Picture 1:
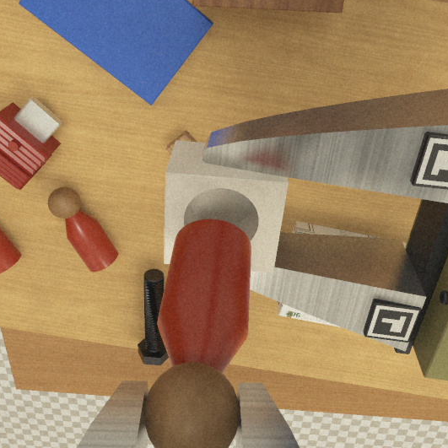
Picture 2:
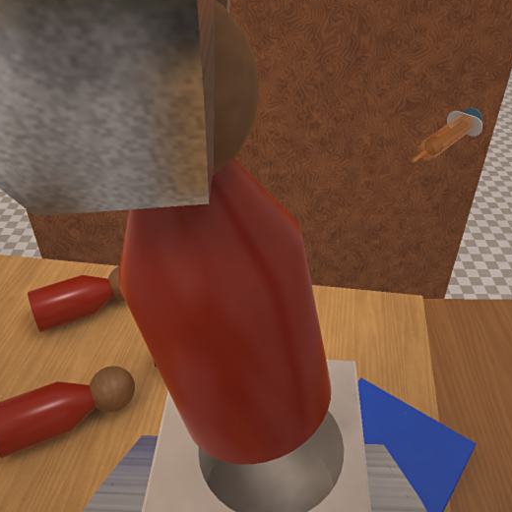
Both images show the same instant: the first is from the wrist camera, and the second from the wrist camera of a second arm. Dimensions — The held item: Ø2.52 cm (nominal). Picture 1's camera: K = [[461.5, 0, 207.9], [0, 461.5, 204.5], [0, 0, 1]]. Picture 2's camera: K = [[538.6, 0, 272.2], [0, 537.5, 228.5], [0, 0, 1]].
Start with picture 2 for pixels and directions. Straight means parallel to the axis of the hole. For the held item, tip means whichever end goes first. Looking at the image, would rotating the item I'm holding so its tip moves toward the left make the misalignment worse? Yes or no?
No
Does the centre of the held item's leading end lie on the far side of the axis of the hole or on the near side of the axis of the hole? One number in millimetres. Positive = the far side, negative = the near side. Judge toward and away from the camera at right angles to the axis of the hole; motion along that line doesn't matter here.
2.2
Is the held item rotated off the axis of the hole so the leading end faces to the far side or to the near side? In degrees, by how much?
2° to the near side
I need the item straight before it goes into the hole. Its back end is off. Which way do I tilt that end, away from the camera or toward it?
Toward the camera.
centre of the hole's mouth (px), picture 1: [221, 221]
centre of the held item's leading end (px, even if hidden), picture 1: [212, 246]
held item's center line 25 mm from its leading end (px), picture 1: [205, 309]
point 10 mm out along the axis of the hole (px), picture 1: [220, 237]
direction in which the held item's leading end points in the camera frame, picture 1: [0.10, -0.65, 0.75]
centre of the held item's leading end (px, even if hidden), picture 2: [257, 395]
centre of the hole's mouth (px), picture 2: [271, 445]
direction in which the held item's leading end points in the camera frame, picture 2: [0.18, 0.79, 0.58]
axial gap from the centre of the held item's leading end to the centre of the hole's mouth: 11.8 mm
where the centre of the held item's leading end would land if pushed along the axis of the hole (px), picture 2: [257, 433]
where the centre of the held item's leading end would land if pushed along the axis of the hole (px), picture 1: [214, 227]
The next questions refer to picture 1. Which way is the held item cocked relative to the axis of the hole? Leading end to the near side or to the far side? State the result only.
near side
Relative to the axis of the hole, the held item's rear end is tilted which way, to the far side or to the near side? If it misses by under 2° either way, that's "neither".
far side
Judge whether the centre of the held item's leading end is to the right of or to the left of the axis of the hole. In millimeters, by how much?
2.1 mm left
